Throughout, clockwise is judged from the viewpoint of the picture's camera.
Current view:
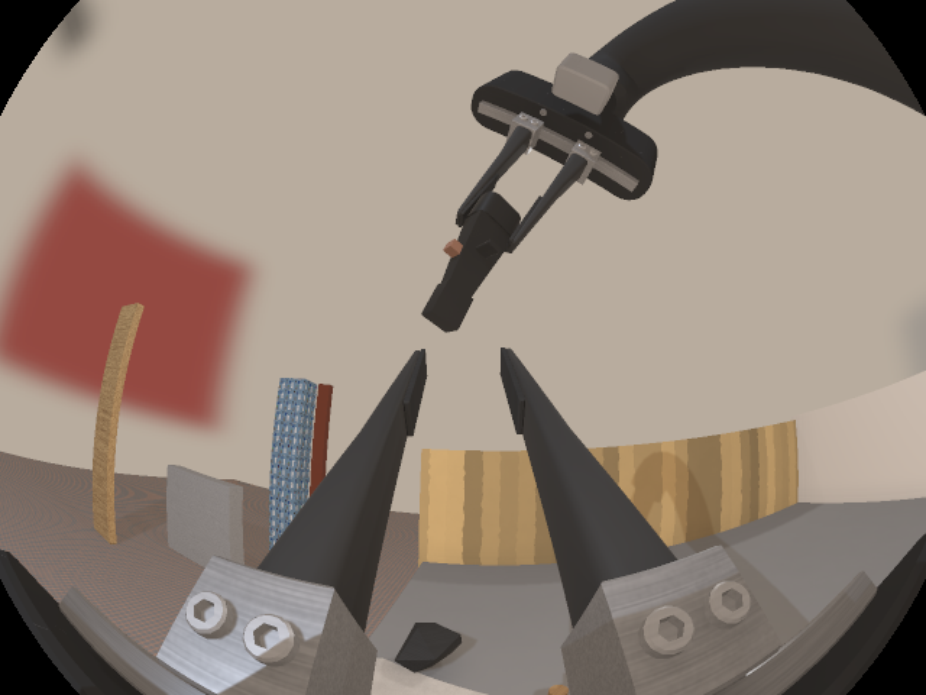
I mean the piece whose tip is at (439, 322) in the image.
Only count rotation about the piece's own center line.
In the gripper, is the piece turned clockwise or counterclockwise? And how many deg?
clockwise, 30°

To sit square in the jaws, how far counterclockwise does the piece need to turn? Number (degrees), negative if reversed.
30
